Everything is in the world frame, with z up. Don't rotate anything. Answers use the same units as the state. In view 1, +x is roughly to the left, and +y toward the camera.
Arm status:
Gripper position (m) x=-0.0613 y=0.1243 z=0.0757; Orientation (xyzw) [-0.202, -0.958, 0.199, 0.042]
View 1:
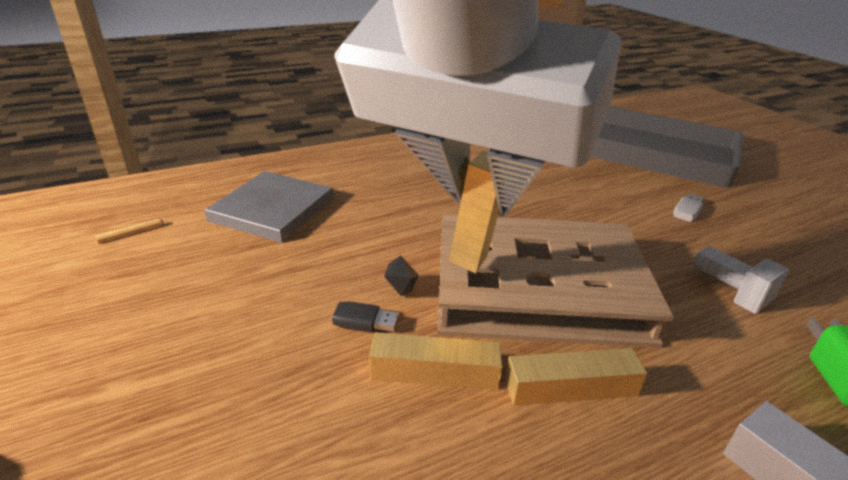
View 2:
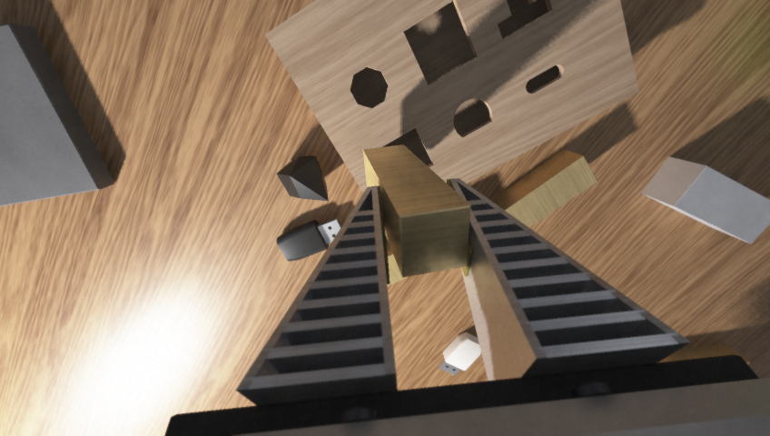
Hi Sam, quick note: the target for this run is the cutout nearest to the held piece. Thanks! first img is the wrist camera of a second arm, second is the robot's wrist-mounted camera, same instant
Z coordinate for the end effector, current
0.0757
